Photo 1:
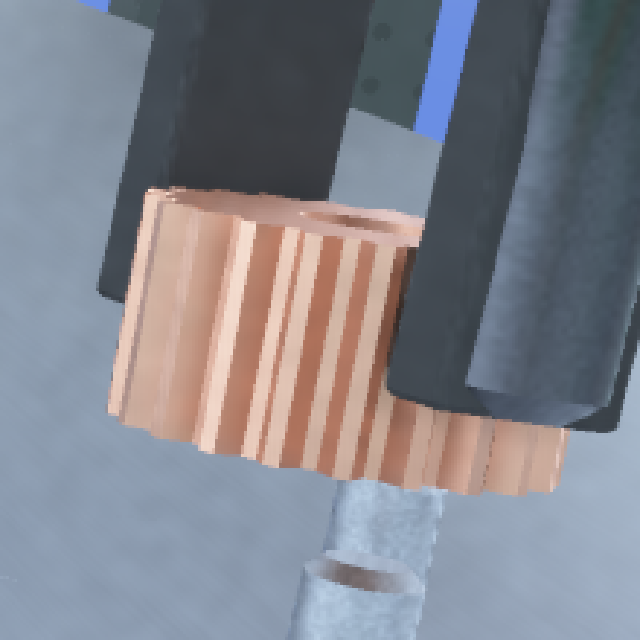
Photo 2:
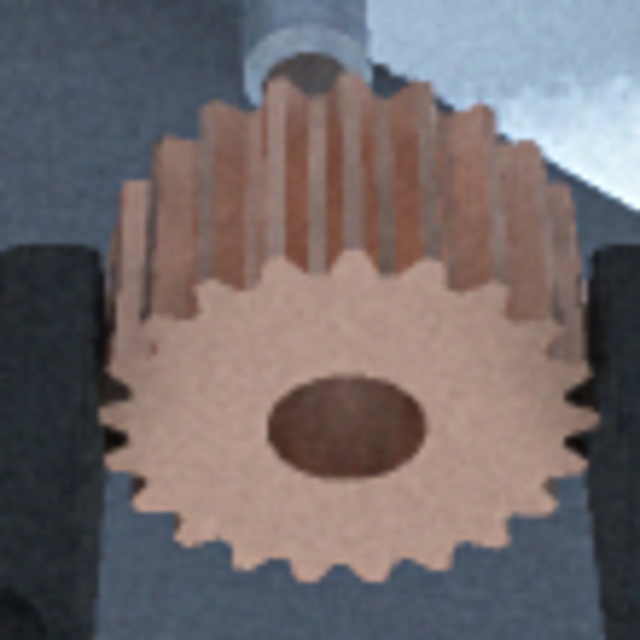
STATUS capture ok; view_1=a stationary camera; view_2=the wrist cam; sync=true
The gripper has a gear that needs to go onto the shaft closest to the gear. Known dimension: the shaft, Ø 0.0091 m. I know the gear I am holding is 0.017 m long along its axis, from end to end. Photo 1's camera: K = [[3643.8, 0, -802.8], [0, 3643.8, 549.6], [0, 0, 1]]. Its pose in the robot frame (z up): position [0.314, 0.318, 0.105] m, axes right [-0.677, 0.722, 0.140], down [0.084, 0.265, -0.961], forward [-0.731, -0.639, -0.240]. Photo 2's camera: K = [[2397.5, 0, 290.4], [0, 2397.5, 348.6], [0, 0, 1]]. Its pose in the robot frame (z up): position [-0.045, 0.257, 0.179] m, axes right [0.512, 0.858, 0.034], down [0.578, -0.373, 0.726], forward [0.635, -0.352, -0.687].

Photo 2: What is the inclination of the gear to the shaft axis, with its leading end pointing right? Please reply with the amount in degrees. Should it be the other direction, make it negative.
2
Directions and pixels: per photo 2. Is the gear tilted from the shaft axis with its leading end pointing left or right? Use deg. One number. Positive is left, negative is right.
-2
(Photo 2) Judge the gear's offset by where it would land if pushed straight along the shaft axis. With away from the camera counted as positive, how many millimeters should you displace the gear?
-7 mm
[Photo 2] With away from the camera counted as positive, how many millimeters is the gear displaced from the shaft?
7 mm
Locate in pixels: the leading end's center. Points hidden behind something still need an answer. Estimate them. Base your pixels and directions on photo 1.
x=328, y=445
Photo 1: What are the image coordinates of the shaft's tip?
x=367, y=561
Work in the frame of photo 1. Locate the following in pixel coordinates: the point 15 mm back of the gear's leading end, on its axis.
x=367, y=245
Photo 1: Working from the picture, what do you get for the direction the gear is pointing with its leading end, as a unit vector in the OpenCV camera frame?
[-0.13, 0.97, 0.21]
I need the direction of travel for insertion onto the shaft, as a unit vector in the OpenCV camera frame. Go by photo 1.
[-0.14, 0.96, 0.24]
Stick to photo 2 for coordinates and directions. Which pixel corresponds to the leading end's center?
x=343, y=250
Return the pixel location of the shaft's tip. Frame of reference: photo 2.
x=308, y=88
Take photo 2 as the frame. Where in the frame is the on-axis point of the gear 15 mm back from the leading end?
x=346, y=411
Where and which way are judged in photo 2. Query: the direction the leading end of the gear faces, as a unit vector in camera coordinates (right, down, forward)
[0.00, -0.73, 0.68]
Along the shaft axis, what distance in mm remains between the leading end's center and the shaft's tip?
9 mm
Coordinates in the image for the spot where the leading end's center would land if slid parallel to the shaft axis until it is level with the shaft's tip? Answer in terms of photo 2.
x=337, y=163
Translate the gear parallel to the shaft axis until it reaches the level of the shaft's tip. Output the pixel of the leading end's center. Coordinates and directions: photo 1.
x=302, y=563
